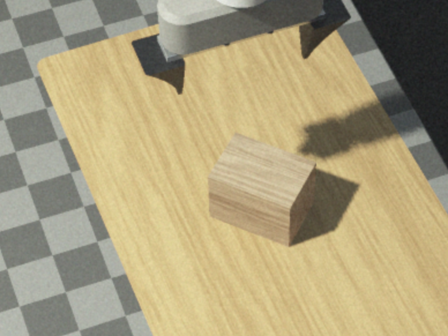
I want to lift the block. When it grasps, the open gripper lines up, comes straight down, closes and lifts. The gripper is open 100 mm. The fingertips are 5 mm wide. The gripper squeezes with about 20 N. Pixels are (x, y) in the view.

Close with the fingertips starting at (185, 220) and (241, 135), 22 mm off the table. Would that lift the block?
Yes
